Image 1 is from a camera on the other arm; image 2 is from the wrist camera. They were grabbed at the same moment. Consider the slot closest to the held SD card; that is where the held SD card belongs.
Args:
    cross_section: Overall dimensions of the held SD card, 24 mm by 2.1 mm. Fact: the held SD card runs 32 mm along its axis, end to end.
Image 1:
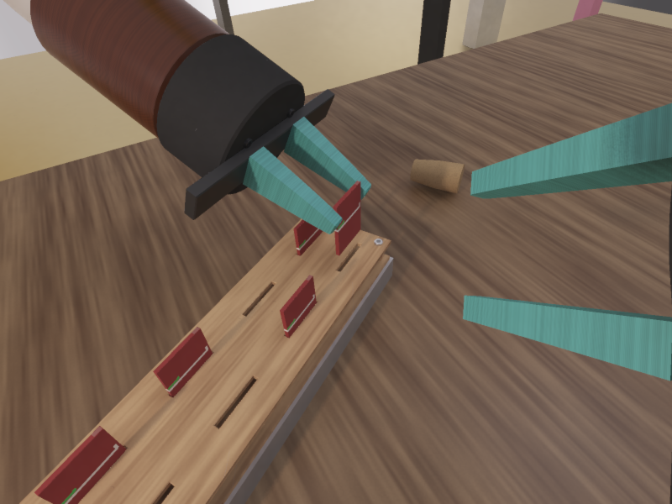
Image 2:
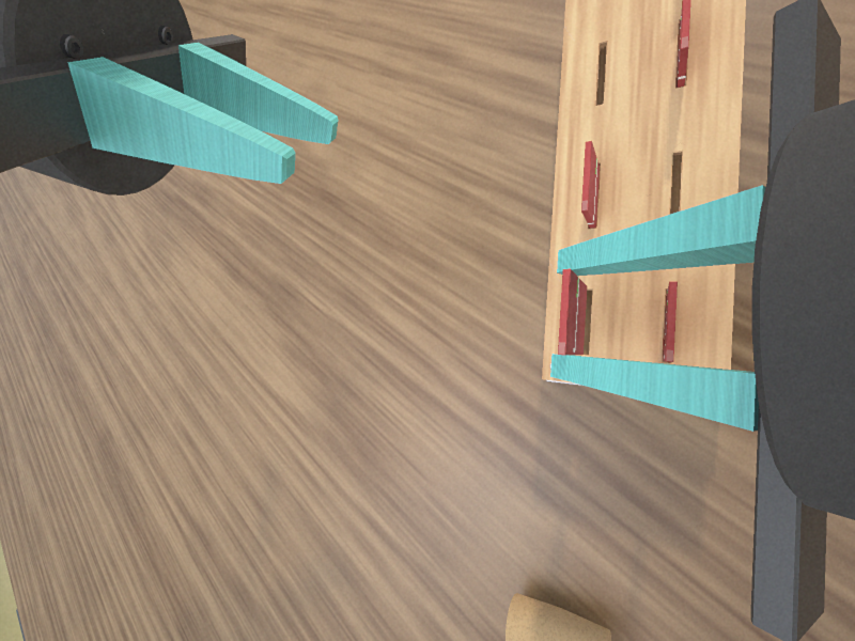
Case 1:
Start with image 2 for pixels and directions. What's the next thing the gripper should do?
It's lined up and straight, so push it straight in.
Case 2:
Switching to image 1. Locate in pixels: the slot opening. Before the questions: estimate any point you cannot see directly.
[349, 256]
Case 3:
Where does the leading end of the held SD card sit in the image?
[348, 241]
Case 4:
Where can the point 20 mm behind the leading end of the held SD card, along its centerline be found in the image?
[347, 212]
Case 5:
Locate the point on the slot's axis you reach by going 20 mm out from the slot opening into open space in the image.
[348, 229]
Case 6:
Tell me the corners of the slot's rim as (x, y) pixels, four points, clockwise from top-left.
[357, 242], [361, 244], [340, 271], [336, 269]
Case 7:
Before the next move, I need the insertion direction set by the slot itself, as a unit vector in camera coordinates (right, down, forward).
[0.04, 0.72, 0.70]
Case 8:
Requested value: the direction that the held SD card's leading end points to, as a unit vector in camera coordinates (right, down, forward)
[0.05, 0.72, 0.69]
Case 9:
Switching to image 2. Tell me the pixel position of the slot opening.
[586, 322]
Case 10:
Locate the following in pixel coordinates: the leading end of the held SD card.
[582, 320]
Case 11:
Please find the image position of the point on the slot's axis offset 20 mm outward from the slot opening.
[577, 317]
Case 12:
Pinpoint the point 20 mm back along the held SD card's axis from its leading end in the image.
[571, 315]
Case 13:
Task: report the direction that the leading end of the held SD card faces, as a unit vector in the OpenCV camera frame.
[0.51, 0.08, 0.86]
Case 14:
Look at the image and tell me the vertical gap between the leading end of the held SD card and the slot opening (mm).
11 mm
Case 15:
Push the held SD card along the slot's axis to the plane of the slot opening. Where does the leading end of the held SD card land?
[586, 322]
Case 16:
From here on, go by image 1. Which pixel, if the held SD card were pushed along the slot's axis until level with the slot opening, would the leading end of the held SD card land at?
[349, 256]
